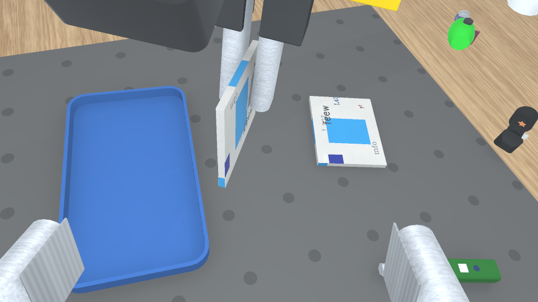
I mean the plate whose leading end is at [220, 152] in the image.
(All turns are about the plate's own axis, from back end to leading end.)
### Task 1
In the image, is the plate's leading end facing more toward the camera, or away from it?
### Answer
Toward

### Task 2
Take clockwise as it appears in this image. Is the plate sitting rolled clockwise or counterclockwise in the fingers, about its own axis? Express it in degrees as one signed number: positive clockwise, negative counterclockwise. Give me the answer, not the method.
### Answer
-4
